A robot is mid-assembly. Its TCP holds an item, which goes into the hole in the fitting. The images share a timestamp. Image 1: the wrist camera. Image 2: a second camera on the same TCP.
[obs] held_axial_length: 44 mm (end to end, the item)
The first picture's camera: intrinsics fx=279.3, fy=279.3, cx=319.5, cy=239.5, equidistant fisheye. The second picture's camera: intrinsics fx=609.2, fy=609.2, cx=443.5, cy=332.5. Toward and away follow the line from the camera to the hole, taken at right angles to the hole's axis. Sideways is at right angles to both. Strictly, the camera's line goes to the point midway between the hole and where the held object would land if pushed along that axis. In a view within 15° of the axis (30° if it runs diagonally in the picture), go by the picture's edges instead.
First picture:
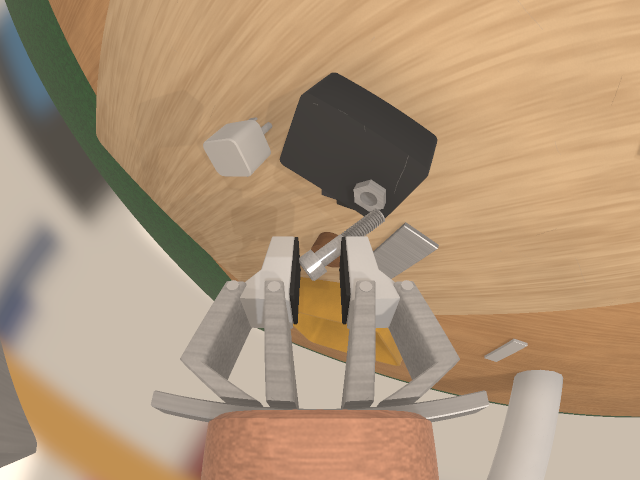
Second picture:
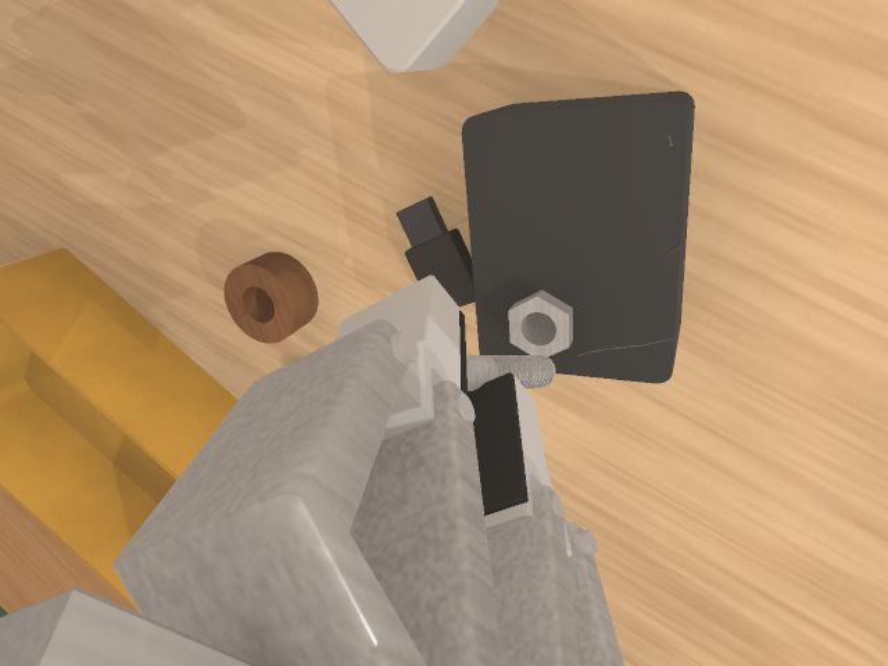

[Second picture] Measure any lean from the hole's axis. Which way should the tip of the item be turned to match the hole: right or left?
Left
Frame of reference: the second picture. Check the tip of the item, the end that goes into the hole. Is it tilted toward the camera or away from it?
Away from it
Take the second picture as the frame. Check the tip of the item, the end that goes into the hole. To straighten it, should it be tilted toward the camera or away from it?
Toward the camera
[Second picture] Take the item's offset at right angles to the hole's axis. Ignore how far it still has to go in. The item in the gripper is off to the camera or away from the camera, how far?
Away from the camera, 5 mm.
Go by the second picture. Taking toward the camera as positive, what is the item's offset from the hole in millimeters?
-5 mm
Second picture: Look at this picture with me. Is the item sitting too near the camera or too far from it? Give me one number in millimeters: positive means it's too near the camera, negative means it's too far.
-5 mm
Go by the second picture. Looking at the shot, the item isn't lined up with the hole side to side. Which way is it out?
Right
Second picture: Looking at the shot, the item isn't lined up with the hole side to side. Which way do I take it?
Left
